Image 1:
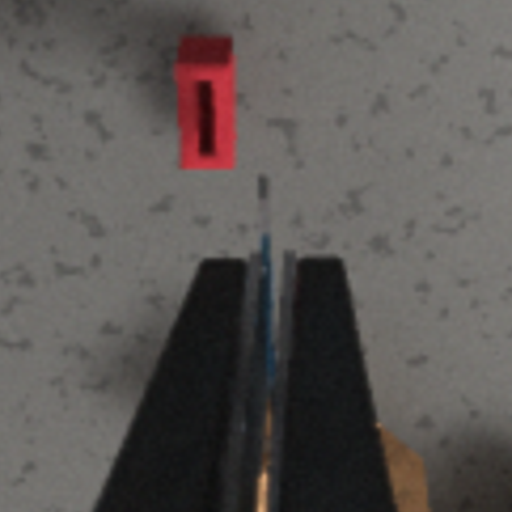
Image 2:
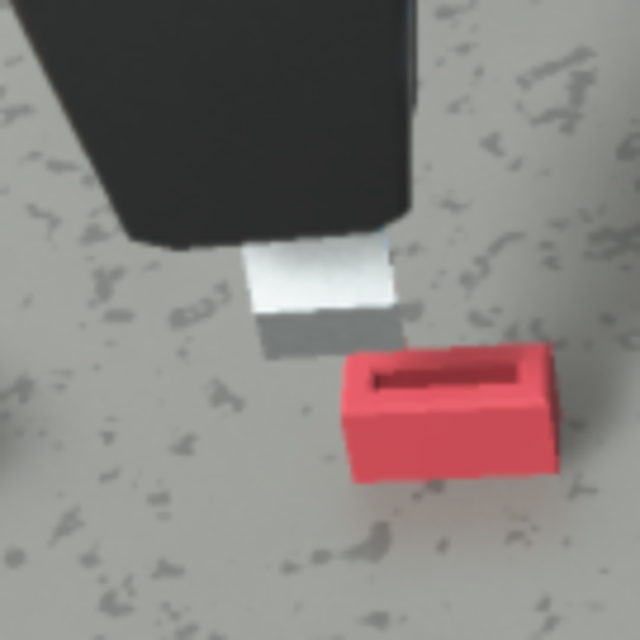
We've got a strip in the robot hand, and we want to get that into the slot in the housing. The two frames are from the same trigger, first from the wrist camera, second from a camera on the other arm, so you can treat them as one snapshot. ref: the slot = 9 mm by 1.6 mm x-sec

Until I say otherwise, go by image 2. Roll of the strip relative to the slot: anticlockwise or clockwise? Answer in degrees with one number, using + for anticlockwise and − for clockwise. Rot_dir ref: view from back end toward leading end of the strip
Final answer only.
2
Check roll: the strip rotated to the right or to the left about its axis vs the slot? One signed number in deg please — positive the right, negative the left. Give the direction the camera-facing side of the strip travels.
2
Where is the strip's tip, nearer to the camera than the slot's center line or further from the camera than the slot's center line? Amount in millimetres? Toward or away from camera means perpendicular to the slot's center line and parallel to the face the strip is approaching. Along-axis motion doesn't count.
5.2 mm nearer
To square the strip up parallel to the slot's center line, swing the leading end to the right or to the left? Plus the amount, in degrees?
0°
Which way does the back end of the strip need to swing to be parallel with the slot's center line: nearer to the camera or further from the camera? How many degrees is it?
3° further
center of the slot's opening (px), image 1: [204, 119]
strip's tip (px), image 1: [264, 210]
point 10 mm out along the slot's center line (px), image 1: [198, 174]
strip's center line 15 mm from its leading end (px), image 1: [268, 306]
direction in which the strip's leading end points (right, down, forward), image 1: [-0.09, -0.44, 0.89]
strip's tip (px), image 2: [334, 349]
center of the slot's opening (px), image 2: [445, 374]
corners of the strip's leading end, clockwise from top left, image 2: [265, 348], [404, 339], [404, 351], [264, 360]
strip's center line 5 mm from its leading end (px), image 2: [323, 290]
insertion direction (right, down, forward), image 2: [0.10, 0.67, 0.74]
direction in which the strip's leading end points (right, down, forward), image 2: [0.09, 0.63, 0.77]
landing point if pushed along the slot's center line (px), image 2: [353, 450]
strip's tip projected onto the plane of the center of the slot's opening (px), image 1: [266, 162]
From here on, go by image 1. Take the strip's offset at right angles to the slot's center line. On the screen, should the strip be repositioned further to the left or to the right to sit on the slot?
It should be repositioned further to the left.
